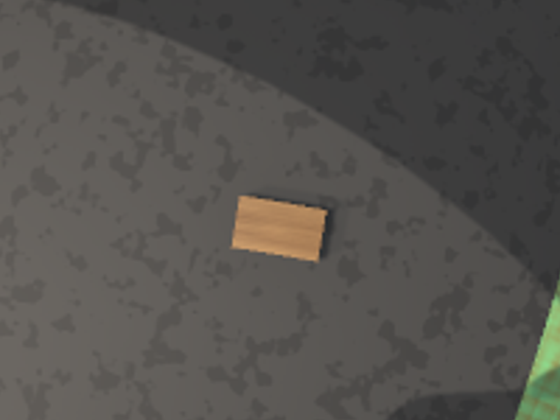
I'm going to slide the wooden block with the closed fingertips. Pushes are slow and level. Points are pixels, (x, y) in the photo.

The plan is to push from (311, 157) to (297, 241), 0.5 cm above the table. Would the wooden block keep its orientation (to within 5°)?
No
